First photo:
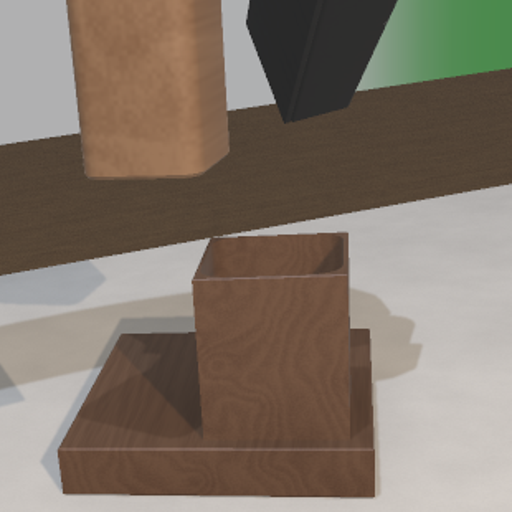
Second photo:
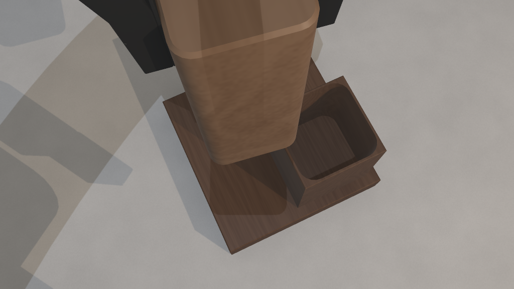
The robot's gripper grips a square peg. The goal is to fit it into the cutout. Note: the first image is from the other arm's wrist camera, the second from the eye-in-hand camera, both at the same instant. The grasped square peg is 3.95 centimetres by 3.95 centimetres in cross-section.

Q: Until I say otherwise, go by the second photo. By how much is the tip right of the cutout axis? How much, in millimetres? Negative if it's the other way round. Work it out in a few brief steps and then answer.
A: Tip at [244, 116], cutout at [324, 130]
Gap along the axis ≈ 26.3 mm
Pushed straight in, it lands at [246, 134]
Its miss has a component of 77.1 px left
Scale that way ≈ 2.0 px/mm
Offset = 77.1 / 2.0 = 38.6 mm
Answer: -38.6
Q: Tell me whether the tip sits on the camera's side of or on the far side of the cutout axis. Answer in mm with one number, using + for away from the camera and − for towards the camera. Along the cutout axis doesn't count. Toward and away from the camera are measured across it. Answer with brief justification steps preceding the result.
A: The second photo: tip at [244, 116], cutout at [324, 130]
The first photo: tip at [158, 166], cutout at [273, 254]
Let g be the gap along the axis, d the offset away from the second photo's camera, and s the offset to the right in the second photo
s ≈ -38.5 mm
In the second photo it looks -6.5 mm out along the axis: 0.35 g + 0.91 d + 0.21 s = -6.5
In the first photo it looks 30.2 mm out along the axis: 0.96 g + 0.22 d - 0.18 s = 30.2
Solving: g = 26.1 mm, d = -8.3 mm
Answer: -8.3
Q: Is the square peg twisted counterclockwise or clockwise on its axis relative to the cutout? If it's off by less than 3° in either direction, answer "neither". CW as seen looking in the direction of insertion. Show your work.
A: Across its tip, its midline runs from [204, 127] to [284, 105]
Matched to the cutout, that would run from [206, 133] to [281, 99]
So it's rolled about 9° clockwise
Answer: Clockwise
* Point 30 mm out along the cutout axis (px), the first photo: [269, 157]
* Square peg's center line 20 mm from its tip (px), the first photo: [153, 102]
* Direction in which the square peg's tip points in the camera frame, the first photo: [0.09, 0.92, 0.38]
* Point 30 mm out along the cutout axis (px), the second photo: [333, 108]
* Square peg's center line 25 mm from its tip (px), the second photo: [242, 93]
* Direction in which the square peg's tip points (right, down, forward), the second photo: [0.02, 0.31, 0.95]
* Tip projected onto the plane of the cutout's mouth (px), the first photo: [165, 245]
